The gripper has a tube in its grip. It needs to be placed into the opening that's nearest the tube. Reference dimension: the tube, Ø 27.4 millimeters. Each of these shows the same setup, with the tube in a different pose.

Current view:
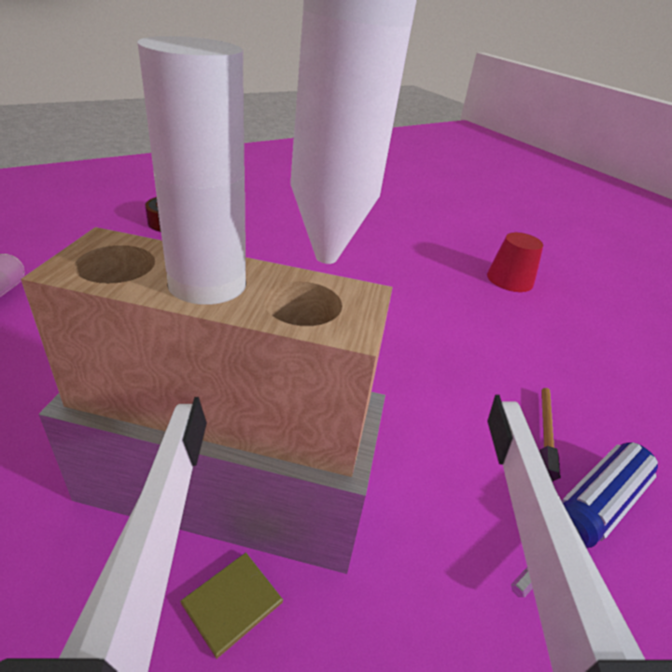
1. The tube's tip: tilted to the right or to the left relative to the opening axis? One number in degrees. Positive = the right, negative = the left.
-1.4
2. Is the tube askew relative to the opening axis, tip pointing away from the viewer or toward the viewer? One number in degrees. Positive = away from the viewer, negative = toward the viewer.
-0.5
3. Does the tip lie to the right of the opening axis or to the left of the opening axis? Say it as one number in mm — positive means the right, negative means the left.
6
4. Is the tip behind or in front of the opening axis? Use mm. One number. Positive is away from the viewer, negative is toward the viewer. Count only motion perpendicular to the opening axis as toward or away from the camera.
0

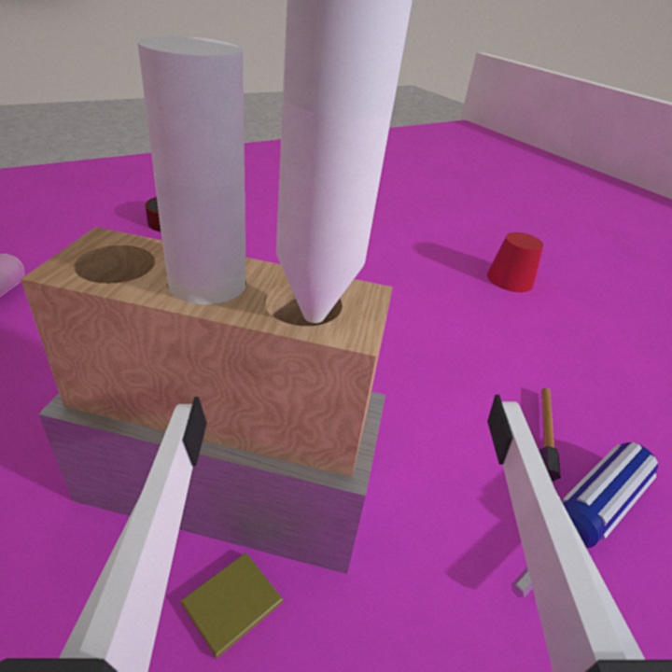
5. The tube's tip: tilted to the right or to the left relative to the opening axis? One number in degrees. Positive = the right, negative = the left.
-0.8
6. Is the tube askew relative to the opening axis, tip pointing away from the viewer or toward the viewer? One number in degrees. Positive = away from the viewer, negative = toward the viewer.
2.2
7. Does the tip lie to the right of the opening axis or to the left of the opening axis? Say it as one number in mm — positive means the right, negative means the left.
4
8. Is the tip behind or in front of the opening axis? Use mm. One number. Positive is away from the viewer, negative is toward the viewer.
-11

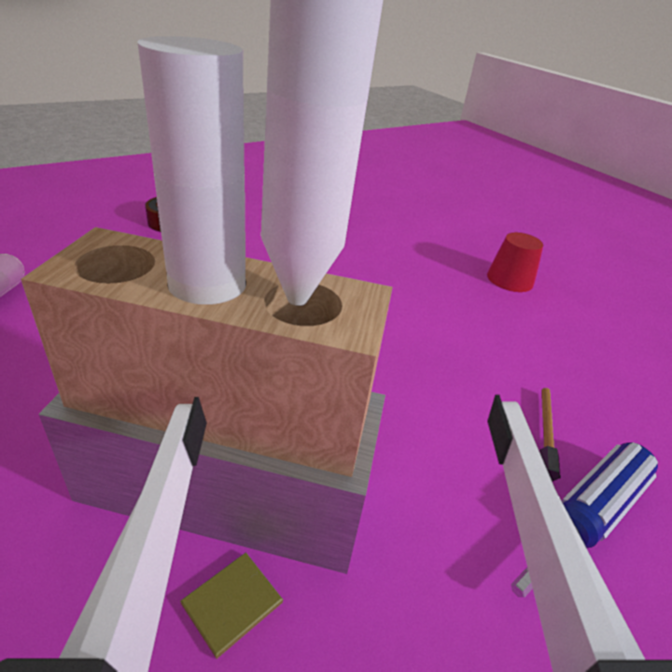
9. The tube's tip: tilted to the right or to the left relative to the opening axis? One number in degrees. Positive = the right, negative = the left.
-1.6
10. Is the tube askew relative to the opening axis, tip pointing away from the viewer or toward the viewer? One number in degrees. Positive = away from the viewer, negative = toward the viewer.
0.1
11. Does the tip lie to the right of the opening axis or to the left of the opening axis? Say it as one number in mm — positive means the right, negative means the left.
-2
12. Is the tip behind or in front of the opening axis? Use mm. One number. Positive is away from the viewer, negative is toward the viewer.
1

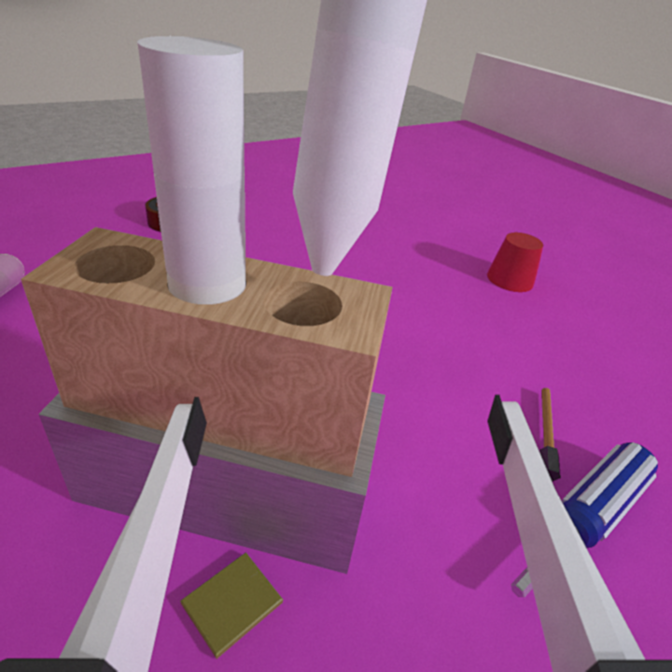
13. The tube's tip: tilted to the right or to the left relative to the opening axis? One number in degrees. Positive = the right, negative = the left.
-5.0
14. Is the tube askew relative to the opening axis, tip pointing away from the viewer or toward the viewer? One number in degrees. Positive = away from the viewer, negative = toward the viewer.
-8.7
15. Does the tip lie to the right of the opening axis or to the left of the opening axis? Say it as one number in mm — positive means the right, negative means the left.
6
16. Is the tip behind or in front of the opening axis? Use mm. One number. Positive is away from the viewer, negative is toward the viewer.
0

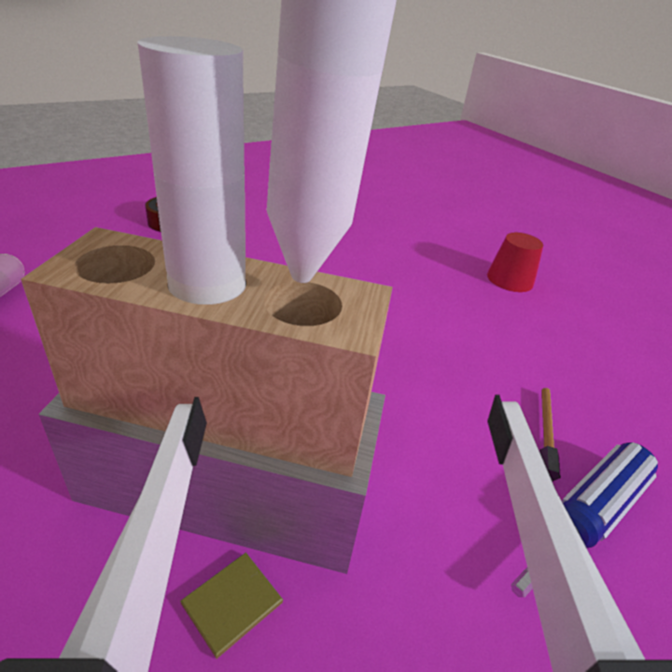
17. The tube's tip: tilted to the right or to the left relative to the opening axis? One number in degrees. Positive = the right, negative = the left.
-3.1
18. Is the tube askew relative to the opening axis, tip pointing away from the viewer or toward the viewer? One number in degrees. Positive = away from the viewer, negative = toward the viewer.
3.2
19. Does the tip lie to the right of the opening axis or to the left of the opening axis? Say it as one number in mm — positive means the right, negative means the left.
-1
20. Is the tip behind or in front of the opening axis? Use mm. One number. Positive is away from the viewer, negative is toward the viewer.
3

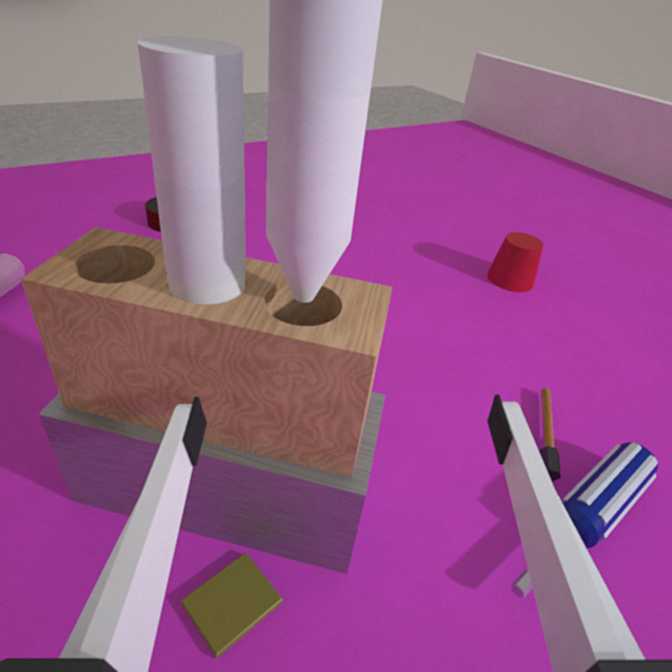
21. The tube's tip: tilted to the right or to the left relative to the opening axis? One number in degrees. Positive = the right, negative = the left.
0.0
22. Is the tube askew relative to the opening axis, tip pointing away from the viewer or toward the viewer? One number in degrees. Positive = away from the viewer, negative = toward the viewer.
0.0
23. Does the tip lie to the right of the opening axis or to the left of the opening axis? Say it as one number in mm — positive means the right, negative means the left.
0
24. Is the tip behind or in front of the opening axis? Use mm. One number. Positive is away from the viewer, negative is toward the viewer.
0

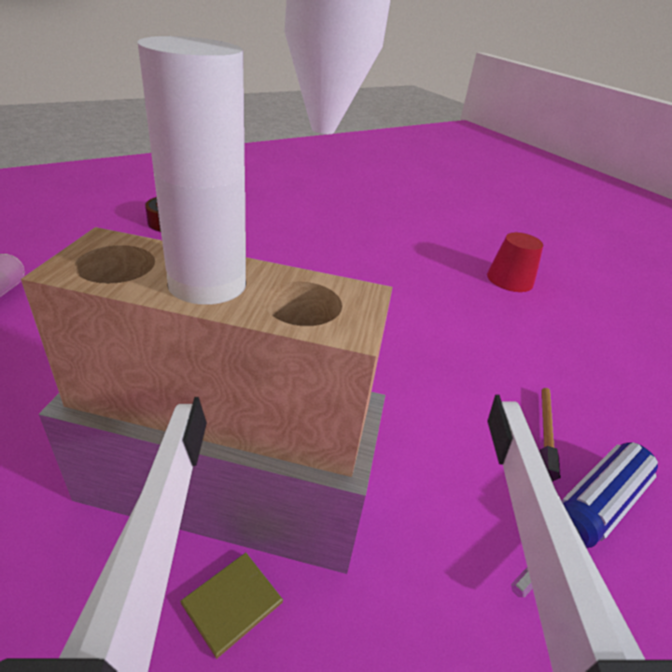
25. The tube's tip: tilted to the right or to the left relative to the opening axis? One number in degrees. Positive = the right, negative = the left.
-2.0
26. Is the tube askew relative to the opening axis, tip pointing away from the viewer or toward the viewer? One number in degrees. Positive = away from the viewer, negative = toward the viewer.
-0.7
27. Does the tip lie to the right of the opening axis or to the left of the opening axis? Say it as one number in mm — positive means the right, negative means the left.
2
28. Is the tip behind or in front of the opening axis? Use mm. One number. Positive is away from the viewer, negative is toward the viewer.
12

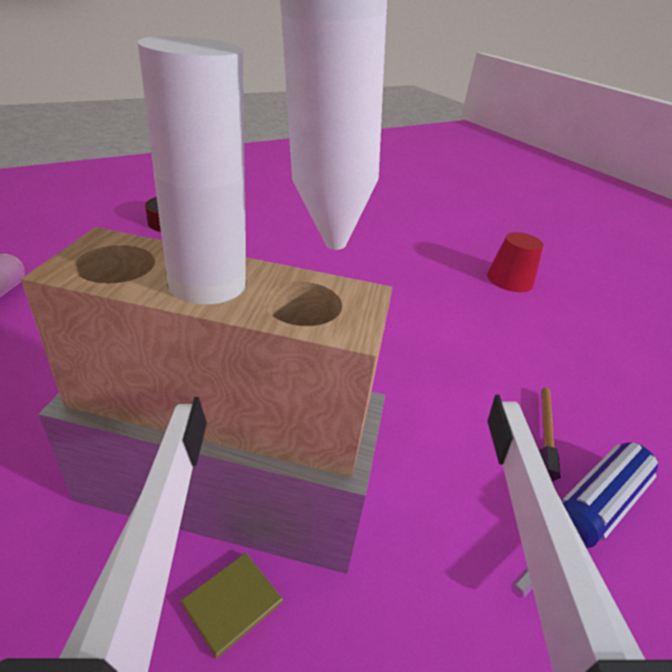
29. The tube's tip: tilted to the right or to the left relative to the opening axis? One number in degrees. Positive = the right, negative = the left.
6.3
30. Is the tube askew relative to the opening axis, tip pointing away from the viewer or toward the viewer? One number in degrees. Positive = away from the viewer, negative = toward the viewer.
2.3
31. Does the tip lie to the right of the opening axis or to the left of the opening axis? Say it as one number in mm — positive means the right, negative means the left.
10
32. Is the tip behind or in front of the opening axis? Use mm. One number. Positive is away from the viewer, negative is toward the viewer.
10
